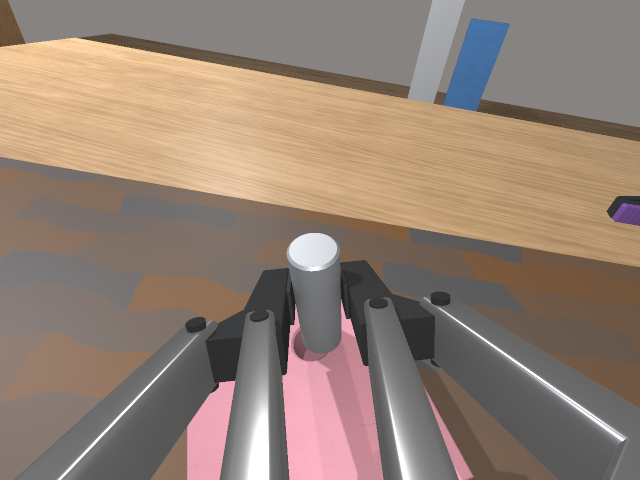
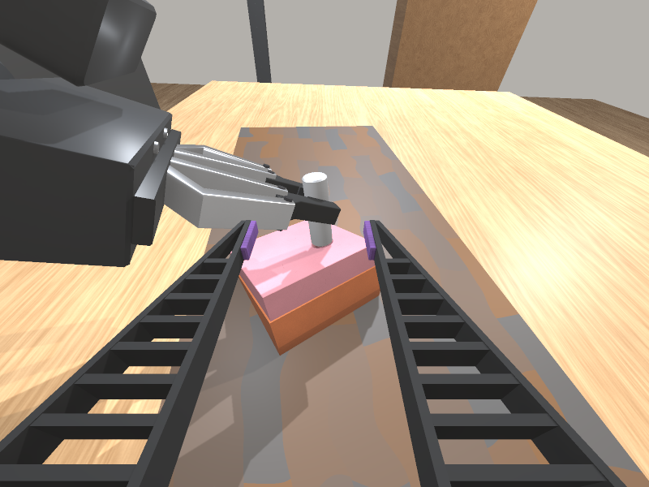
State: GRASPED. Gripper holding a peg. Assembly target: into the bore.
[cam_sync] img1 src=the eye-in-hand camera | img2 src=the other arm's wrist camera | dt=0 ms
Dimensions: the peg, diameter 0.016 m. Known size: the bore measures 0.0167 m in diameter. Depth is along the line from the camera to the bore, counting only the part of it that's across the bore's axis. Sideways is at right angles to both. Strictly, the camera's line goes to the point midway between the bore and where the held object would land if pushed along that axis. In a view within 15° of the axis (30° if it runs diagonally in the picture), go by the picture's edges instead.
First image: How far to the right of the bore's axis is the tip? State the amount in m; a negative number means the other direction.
0.0045
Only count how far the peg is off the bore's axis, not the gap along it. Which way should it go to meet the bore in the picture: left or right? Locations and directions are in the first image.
Left
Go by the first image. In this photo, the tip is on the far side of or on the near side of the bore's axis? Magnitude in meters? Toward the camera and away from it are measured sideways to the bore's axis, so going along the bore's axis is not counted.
0.0027 m to the near side
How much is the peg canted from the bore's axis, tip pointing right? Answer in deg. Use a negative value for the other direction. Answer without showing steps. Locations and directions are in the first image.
-10
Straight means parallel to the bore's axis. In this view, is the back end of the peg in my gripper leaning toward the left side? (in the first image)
No
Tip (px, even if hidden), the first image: (321, 336)
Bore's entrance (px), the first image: (311, 340)
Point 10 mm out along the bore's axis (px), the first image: (305, 328)
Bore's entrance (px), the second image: (321, 242)
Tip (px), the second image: (321, 240)
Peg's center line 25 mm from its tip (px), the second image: (318, 211)
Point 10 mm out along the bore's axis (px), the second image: (319, 230)
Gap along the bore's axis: 0.0039 m
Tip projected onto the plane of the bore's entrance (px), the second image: (322, 245)
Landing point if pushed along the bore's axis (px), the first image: (324, 340)
